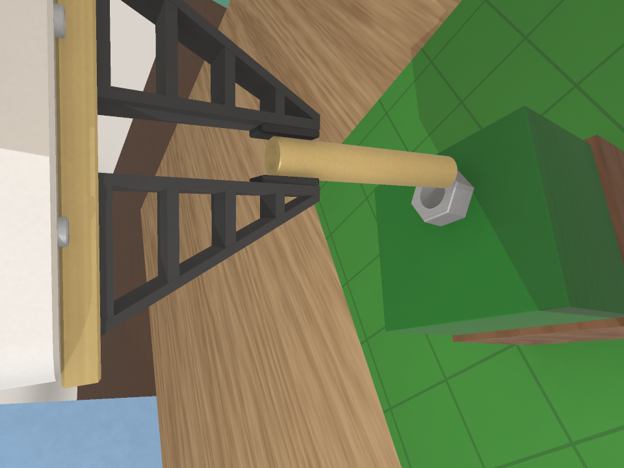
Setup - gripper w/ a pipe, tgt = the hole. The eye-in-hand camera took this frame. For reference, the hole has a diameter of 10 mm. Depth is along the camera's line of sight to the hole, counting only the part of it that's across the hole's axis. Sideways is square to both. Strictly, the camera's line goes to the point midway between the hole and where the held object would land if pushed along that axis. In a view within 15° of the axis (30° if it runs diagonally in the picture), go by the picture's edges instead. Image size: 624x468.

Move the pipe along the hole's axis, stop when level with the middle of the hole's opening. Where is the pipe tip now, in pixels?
(449, 174)
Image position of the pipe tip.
(444, 172)
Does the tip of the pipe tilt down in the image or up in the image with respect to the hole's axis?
Up
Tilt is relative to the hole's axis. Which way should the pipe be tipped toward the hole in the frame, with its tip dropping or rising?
dropping
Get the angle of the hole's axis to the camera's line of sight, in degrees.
44°
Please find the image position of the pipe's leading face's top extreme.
(448, 156)
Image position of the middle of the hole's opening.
(432, 193)
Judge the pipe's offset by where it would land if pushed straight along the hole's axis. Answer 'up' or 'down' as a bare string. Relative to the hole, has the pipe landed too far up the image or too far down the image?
up
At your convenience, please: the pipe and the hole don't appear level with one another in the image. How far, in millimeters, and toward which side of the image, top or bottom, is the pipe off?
Toward the top, 7.2 mm
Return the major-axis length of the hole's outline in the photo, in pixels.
32 px
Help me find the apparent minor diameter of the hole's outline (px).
23 px
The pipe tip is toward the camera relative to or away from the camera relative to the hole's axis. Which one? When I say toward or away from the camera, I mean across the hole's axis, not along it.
Toward
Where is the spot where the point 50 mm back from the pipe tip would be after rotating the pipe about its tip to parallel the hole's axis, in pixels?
(306, 121)
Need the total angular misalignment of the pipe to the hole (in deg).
10°
